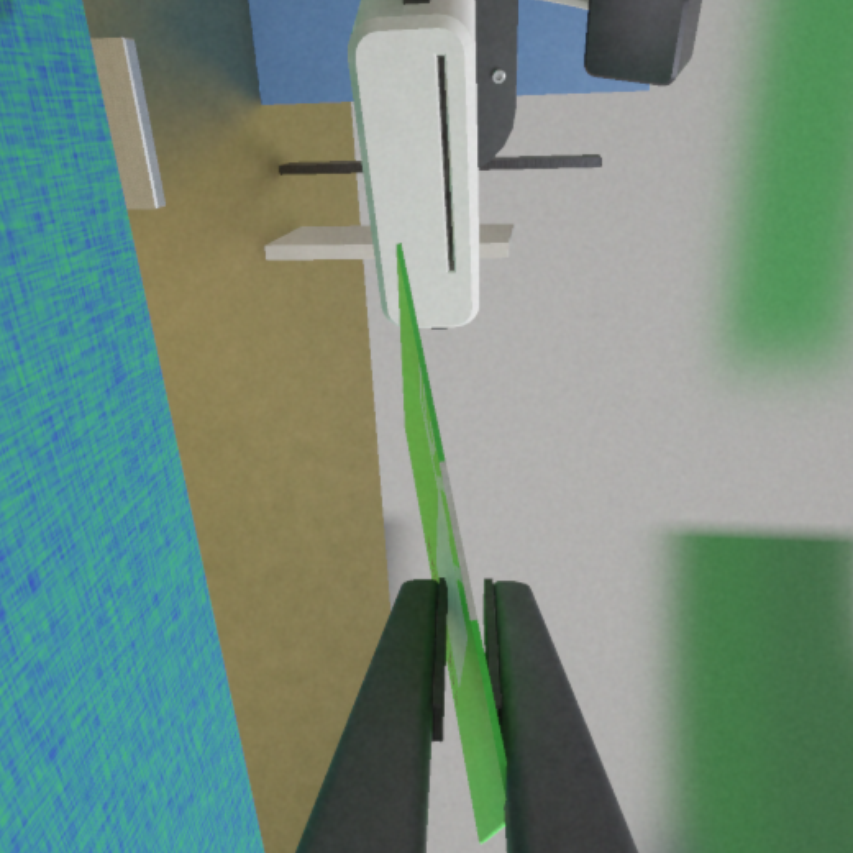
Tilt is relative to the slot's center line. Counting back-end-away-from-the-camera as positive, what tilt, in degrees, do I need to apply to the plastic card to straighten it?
-13.4 degrees
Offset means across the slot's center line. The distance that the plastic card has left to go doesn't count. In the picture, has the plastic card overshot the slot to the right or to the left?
It has overshot to the left.
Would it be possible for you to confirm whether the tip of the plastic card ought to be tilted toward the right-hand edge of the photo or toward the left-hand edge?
It ought to be tilted toward the right-hand edge.
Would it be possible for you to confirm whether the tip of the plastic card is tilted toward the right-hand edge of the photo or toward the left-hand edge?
It is tilted toward the left-hand edge.
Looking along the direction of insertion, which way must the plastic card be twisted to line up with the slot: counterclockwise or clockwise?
counterclockwise
